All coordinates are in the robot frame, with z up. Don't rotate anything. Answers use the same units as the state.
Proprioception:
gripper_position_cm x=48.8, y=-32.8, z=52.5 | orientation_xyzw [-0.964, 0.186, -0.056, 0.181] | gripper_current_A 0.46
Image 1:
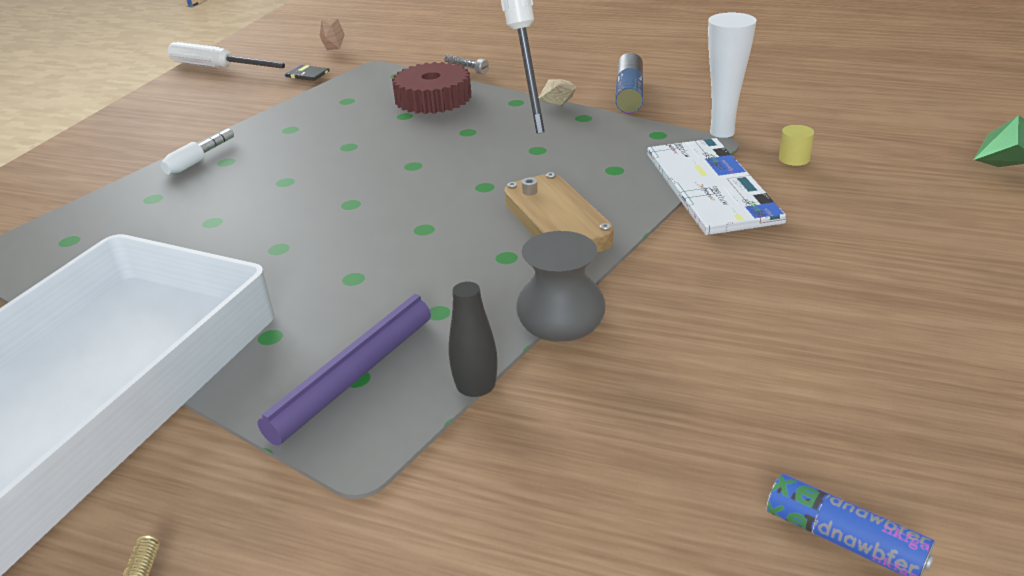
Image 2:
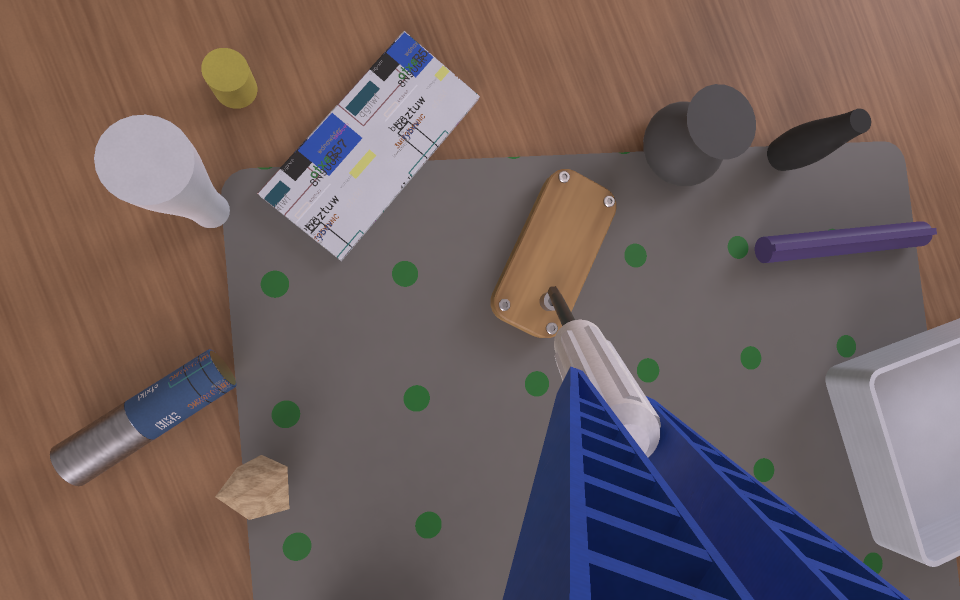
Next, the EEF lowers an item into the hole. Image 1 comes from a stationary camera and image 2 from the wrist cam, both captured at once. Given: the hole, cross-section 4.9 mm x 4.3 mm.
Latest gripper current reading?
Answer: 0.46 A
